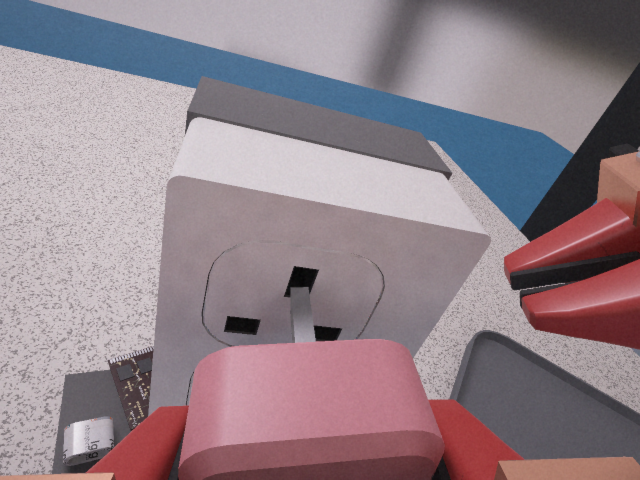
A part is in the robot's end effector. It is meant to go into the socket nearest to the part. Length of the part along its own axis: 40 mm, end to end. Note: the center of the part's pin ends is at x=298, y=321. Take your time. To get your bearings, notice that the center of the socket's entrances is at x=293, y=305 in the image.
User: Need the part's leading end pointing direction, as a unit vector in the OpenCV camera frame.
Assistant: [-0.11, -0.57, 0.81]
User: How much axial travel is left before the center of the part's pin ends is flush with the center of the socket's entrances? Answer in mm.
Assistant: 3.8 mm
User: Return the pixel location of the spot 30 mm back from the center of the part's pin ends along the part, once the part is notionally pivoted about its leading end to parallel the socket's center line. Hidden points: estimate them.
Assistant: x=309, y=446
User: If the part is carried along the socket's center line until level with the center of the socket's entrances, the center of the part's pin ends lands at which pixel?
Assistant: x=297, y=309
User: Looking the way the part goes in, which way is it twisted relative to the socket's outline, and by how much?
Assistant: Counterclockwise, 13°
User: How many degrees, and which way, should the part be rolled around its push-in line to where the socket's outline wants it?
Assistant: 13° clockwise.
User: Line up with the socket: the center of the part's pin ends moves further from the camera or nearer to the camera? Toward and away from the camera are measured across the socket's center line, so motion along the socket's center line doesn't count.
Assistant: Nearer
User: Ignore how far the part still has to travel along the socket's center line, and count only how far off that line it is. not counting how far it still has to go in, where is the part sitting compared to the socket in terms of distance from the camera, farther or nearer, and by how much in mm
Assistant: farther, 1.8 mm
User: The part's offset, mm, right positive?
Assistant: 0.8 mm
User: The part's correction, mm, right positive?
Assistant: -0.8 mm
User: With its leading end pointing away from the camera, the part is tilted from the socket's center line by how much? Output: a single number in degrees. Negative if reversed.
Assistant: 2
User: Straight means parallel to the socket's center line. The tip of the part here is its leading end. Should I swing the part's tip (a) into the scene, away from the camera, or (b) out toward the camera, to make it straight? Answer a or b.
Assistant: b
